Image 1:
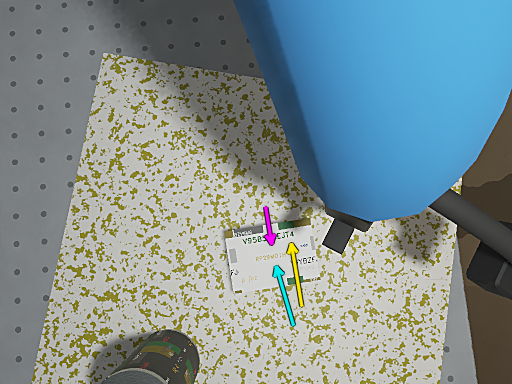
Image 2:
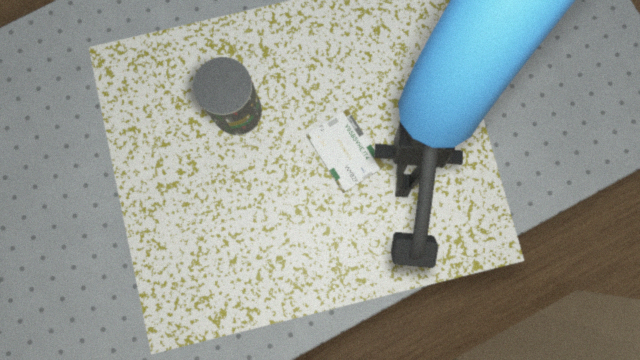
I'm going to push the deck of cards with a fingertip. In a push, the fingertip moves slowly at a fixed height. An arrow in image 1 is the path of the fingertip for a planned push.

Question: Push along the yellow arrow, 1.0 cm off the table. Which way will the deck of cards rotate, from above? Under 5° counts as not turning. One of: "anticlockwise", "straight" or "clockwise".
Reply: anticlockwise

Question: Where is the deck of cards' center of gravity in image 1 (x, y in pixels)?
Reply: [271, 255]
